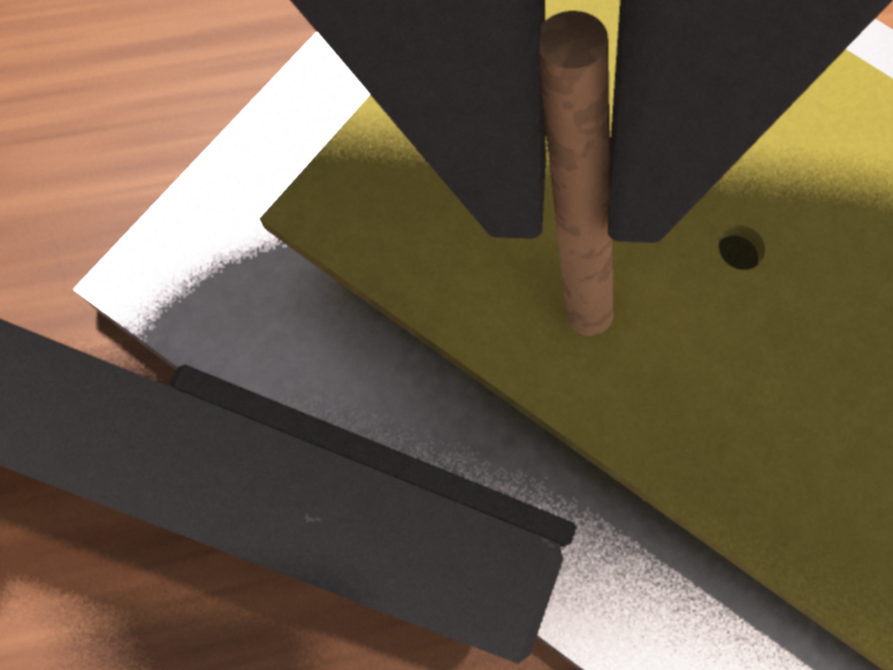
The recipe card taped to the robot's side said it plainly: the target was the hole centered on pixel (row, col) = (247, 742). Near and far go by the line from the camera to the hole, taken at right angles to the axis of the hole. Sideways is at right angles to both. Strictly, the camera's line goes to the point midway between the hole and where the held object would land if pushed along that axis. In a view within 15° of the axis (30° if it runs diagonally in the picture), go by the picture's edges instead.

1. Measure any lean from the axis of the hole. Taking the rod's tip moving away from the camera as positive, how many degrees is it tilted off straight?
-3°

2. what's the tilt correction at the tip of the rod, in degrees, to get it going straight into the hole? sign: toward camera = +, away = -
-3°

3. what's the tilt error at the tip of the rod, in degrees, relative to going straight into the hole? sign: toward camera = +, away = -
+3°

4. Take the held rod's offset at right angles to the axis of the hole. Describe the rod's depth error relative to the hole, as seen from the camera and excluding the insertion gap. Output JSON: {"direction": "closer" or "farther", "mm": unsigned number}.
{"direction": "closer", "mm": 15.5}

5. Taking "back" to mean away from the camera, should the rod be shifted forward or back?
back

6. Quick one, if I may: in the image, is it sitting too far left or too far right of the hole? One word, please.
left

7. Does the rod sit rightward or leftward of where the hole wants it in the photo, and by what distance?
Leftward, 11.5 mm

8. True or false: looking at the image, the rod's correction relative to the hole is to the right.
True

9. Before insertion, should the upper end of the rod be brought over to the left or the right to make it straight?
right

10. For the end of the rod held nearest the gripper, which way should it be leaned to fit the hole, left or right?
right

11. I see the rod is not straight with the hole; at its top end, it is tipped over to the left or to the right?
It is tipped to the left.
